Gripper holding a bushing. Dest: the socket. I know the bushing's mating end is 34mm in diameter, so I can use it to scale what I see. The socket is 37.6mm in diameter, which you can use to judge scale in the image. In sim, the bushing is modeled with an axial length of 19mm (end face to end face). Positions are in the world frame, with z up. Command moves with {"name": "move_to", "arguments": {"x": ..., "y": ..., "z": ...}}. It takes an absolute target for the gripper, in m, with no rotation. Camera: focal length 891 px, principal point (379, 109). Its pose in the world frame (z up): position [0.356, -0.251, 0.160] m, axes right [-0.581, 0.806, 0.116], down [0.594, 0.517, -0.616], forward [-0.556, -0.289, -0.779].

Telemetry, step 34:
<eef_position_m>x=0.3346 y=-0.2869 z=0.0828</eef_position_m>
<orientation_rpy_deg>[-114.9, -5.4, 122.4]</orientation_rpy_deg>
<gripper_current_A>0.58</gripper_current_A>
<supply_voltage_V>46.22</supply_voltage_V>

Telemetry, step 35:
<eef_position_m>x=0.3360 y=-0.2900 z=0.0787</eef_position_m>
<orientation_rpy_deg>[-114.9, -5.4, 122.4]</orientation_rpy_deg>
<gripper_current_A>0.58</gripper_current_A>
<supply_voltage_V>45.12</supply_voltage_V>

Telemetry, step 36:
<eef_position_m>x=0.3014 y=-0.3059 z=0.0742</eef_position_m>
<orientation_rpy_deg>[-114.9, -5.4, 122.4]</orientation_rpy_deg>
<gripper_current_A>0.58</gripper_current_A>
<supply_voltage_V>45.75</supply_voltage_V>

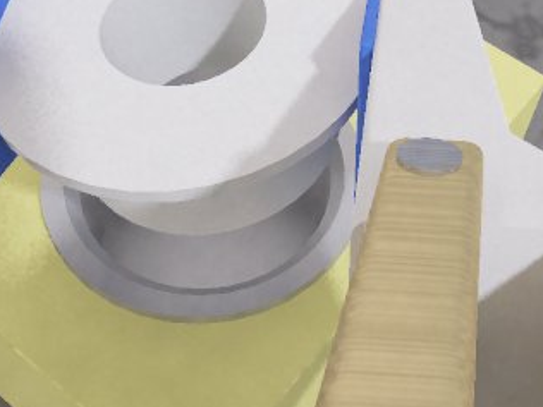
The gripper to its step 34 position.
{"name": "move_to", "arguments": {"x": 0.3346, "y": -0.2869, "z": 0.0828}}
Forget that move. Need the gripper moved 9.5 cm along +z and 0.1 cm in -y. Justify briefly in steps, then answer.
Now at x=0.3014 y=-0.3059 z=0.0742
Move by x=0.0000 y=-0.0010 z=0.0950
x: 0.3014 + 0.0000 = 0.3014
y: -0.3059 - 0.0010 = -0.3069
z: 0.0742 + 0.0950 = 0.1692
Answer: {"name": "move_to", "arguments": {"x": 0.3014, "y": -0.3069, "z": 0.1692}}
